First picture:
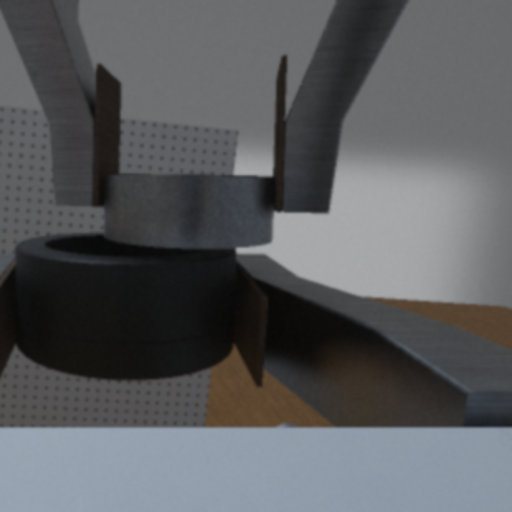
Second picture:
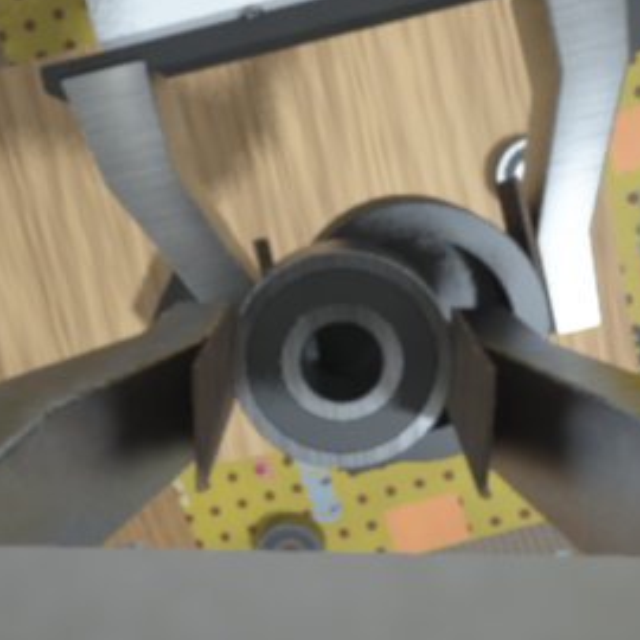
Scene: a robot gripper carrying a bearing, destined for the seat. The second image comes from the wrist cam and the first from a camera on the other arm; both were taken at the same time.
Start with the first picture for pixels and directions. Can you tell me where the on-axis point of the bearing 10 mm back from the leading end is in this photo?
(187,195)

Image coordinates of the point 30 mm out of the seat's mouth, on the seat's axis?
(127,122)

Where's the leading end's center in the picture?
(186,236)

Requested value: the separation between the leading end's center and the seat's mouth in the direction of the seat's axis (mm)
2

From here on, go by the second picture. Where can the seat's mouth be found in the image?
(416,336)

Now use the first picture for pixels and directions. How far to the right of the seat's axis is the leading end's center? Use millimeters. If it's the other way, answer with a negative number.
15

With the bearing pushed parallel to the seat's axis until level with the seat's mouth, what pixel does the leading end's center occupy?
(186,246)

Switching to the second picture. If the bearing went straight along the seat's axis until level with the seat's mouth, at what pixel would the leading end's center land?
(341,336)

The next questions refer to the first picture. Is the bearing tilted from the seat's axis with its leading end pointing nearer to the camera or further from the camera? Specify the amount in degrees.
0°

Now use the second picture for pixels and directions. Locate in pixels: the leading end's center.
(341,340)

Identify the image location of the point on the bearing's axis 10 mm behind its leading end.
(341,354)

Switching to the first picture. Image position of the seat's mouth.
(125,243)

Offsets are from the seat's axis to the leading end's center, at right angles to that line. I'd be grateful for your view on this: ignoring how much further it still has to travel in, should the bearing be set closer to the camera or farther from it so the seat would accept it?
farther

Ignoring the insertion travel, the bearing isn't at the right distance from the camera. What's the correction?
Move it farther from the camera.
